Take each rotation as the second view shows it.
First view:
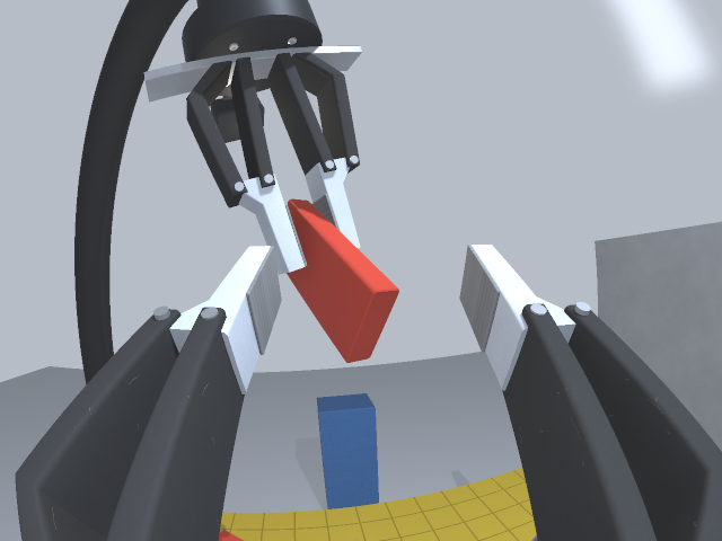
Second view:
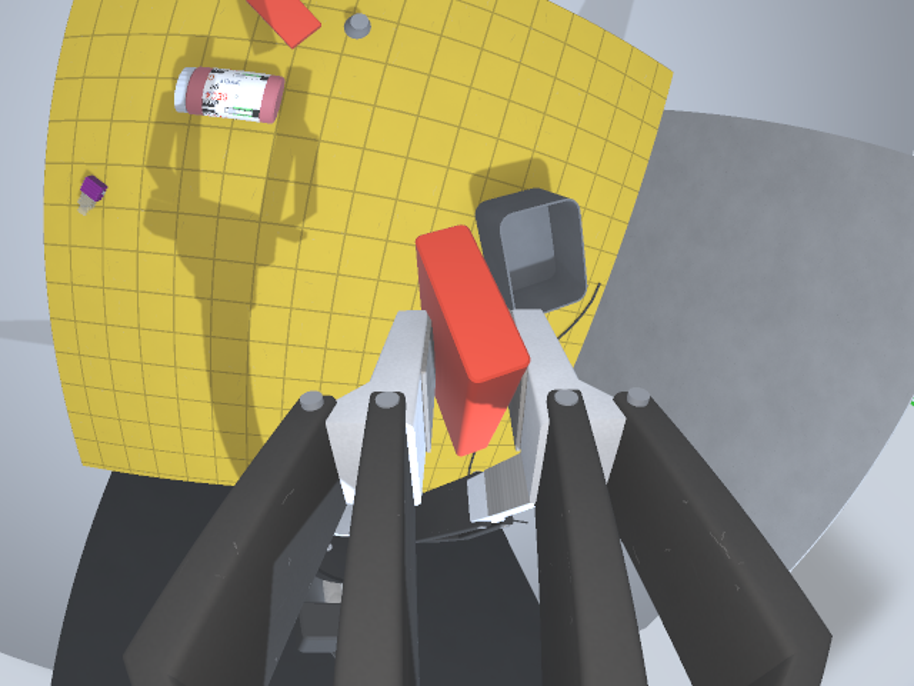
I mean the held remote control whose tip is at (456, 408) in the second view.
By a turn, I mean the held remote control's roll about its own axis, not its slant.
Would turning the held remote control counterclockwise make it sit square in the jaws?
no

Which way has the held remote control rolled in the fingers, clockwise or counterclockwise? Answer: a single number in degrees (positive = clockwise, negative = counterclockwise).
-19.6
